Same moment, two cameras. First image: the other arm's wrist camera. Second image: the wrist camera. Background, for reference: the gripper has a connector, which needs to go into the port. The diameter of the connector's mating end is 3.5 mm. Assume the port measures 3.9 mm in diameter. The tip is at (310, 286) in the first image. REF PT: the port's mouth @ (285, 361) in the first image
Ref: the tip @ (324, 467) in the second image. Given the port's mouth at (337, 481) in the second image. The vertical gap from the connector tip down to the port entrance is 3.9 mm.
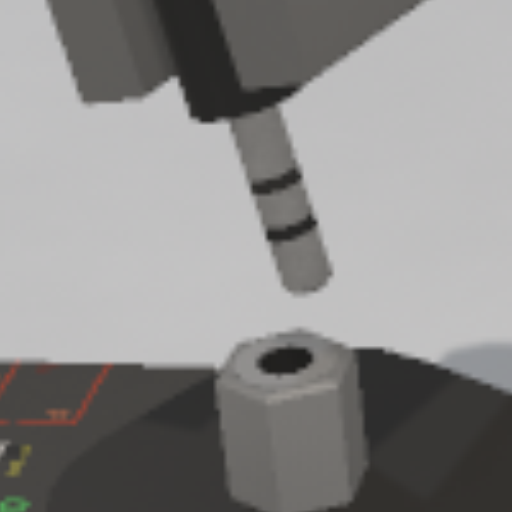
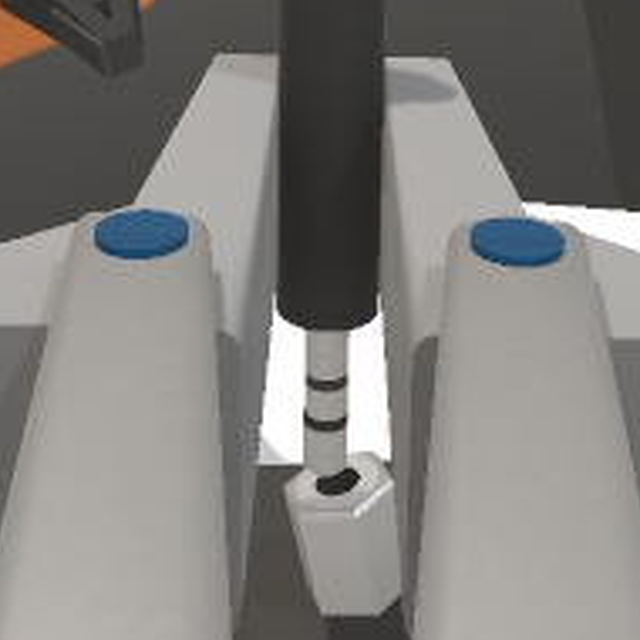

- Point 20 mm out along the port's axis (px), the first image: (253, 90)
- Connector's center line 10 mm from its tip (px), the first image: (266, 152)
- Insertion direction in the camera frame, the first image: [0.07, 0.90, 0.43]
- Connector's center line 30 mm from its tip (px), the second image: (331, 111)
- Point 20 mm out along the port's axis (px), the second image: (285, 264)
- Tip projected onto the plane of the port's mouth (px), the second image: (335, 509)
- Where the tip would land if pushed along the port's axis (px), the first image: (315, 336)
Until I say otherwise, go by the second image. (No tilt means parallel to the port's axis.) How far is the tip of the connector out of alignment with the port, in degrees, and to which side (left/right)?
13 degrees, left
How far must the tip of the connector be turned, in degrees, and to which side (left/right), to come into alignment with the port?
13 degrees, right
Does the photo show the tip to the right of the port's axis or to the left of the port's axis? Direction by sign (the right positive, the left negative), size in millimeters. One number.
-0.7
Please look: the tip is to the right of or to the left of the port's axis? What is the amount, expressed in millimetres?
Left, 0.7 mm
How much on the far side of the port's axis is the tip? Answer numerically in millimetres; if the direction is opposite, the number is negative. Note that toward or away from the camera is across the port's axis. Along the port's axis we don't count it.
-3.5
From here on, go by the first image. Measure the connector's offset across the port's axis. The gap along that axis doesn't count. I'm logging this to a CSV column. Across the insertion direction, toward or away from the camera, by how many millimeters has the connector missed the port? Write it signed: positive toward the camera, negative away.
-2.9
